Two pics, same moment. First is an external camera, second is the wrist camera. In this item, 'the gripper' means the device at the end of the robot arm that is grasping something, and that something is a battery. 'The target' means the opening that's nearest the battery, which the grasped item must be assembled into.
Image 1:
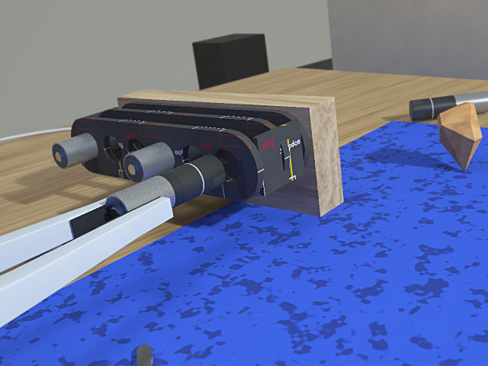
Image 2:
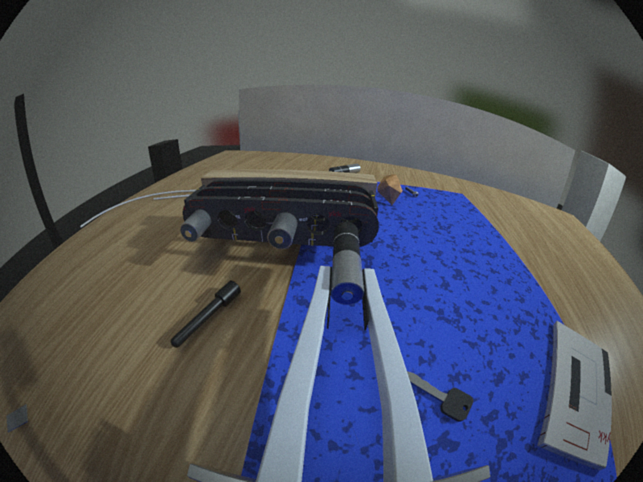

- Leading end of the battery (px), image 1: (213, 170)
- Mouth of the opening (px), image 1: (225, 165)
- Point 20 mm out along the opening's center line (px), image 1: (200, 177)
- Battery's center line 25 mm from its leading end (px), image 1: (179, 185)
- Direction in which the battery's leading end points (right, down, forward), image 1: [0.65, -0.32, 0.69]
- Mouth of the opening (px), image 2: (350, 227)
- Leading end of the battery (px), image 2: (345, 232)
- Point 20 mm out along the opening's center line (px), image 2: (351, 241)
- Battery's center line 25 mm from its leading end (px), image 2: (346, 251)
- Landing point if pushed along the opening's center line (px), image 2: (345, 227)
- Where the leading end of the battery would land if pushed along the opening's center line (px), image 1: (221, 166)

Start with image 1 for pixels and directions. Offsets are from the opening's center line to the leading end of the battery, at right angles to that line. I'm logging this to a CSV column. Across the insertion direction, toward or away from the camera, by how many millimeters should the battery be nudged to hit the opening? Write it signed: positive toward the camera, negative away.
3.8

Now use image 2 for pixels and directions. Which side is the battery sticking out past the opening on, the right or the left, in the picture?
left

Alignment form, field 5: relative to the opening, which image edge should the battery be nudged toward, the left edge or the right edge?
Right edge
